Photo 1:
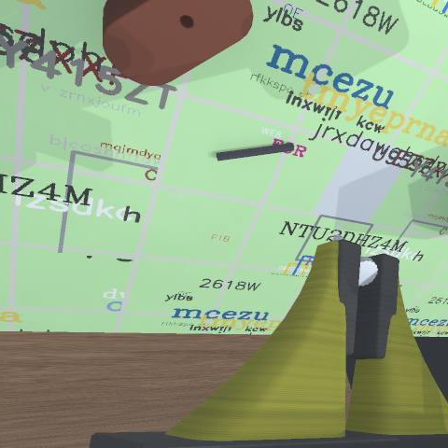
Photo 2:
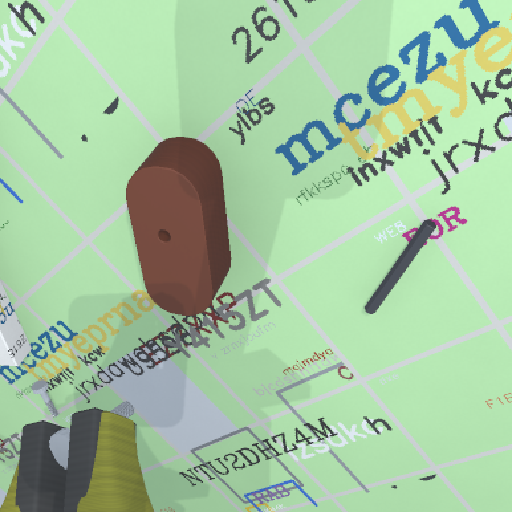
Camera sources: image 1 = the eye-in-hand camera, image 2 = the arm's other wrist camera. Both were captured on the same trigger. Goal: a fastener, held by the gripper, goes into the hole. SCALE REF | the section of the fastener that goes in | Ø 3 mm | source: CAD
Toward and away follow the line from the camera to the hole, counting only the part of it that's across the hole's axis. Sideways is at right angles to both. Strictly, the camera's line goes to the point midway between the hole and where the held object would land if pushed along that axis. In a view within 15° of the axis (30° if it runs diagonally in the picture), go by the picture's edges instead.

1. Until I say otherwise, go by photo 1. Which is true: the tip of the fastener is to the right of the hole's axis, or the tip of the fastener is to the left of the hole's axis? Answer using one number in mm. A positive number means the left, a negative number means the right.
-24.5
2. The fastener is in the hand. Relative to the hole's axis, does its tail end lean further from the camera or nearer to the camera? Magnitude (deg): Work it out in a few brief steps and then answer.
Leading end at [337, 239]
10 mm back along its center line: [351, 257]
If it were straight, that would be at [347, 267]
The difference has a component of 7.0 px nearer to the camera
At about 2.44 px/mm, that's 7.0 / 2.44 = 2.9 mm
Its tail end leans asin(2.9 / 10) = 17° that way, so its leading end points further from the camera
Final answer: 17° nearer
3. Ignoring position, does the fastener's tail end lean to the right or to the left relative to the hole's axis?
Right
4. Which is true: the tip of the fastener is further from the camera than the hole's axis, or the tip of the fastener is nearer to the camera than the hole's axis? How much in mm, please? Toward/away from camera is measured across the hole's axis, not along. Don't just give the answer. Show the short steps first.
Photo 1: leading end at [337, 239], hole at [186, 22]
Photo 2: leading end at [128, 407], hole at [163, 236]
Let g be the gap along the axis, d the offset away from photo 1's camera, and s the offset to the right in photo 1
s ≈ 24.5 mm
In photo 1 it looks 50.3 mm out along the axis: 0.42 g + 0.89 d - 0.14 s = 50.3
In photo 2 it looks 28.3 mm out along the axis: 0.63 g - 0.24 d - 0.74 s = 28.3
Solving: g = 82.0 mm, d = 21.7 mm
Final answer: 21.7 mm further
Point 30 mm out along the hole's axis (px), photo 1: [195, 74]
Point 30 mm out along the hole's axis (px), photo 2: [121, 297]
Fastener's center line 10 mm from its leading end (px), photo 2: [94, 431]
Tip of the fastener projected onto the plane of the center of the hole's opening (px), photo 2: [257, 190]
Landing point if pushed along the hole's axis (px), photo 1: [279, 73]
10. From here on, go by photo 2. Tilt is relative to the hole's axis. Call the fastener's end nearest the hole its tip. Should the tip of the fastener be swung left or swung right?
It should be swung left.
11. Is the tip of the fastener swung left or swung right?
It's swung right.
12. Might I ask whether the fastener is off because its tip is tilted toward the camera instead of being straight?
No
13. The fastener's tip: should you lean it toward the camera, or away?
toward
